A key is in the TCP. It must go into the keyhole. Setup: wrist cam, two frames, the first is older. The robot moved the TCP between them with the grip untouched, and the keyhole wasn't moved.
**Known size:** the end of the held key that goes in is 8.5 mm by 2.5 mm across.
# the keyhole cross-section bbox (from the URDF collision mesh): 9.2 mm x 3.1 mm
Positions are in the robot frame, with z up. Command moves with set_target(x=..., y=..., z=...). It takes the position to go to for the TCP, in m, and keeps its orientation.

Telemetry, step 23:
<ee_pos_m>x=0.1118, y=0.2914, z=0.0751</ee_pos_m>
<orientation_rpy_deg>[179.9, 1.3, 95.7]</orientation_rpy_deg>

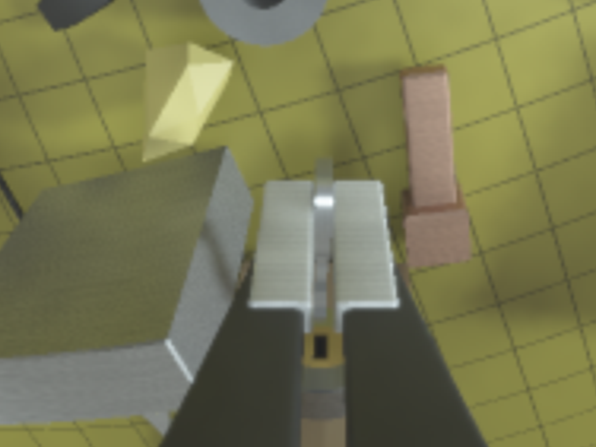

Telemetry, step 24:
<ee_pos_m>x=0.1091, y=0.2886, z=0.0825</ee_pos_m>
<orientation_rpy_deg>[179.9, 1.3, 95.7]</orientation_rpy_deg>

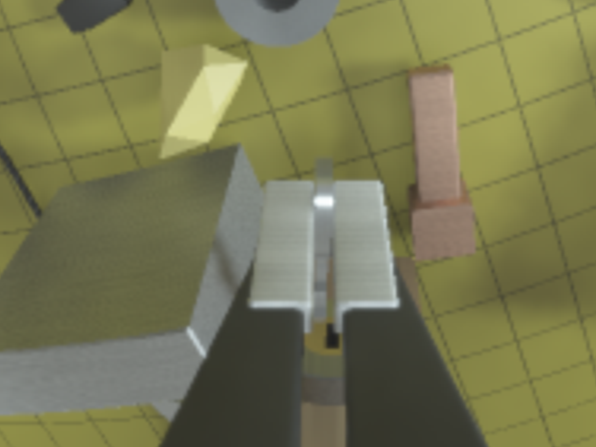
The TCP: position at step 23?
x=0.1118, y=0.2914, z=0.0751
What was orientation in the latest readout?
[179.9, 1.3, 95.7]
